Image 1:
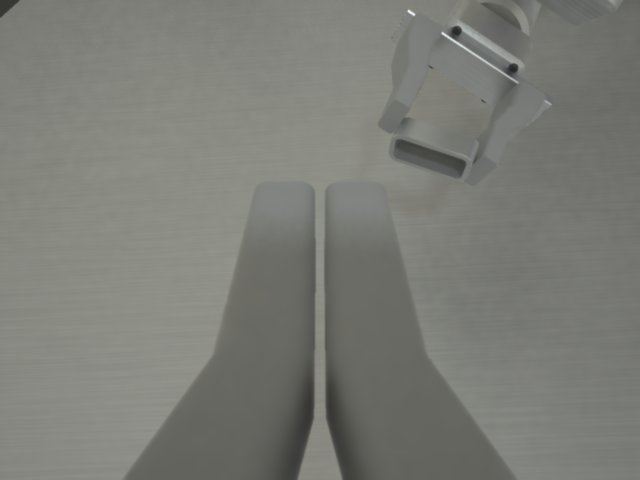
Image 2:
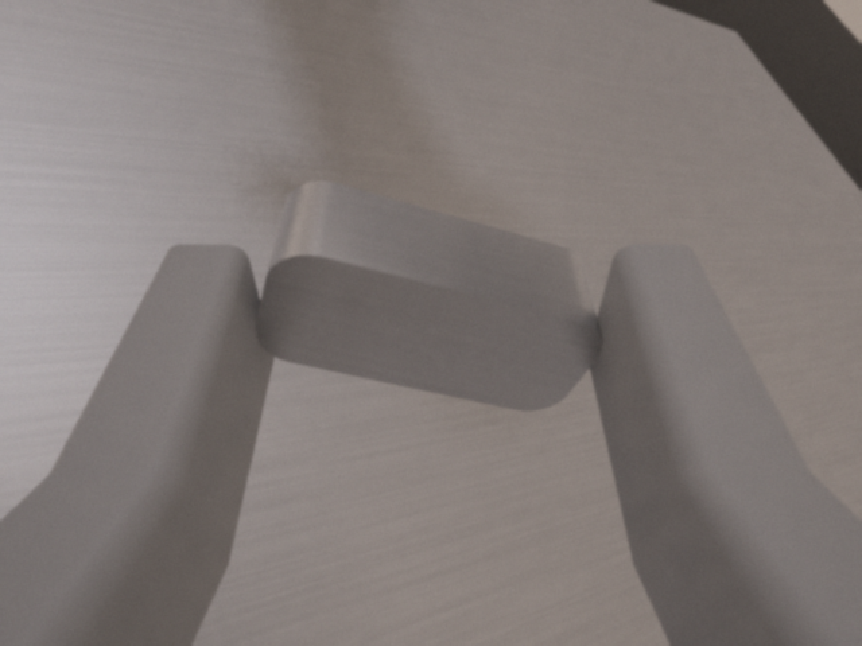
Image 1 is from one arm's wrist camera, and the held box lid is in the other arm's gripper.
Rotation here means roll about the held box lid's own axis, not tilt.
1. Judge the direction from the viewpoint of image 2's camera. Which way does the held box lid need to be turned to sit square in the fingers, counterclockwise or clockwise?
counterclockwise

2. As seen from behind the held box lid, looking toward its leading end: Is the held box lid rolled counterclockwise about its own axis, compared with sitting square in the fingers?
no

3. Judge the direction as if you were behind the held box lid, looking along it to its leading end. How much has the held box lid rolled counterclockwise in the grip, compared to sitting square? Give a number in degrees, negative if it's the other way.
-19
